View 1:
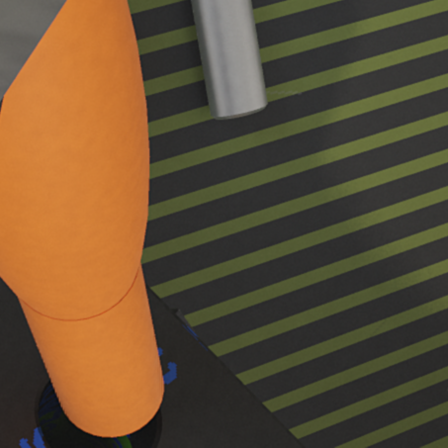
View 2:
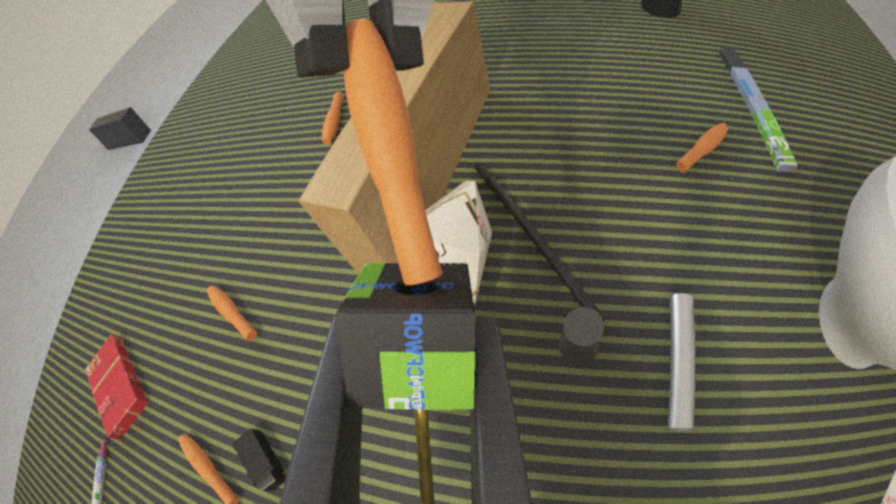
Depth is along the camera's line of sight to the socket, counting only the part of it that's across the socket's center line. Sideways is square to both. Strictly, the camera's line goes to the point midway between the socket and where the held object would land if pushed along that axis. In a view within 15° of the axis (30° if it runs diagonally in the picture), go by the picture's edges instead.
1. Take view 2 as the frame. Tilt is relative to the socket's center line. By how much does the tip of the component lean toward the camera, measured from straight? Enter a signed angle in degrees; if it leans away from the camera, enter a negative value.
12°
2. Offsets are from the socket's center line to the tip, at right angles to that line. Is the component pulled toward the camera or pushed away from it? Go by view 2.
pushed
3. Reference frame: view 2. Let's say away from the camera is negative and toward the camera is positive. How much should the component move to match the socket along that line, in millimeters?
+0.6 mm
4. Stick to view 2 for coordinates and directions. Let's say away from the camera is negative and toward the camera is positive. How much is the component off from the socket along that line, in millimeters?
-0.6 mm
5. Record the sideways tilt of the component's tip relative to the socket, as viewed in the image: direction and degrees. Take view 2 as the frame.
Right, 14°
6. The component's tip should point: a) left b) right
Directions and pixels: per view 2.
a
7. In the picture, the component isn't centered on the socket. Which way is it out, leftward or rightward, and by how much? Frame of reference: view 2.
Rightward, 1.7 mm
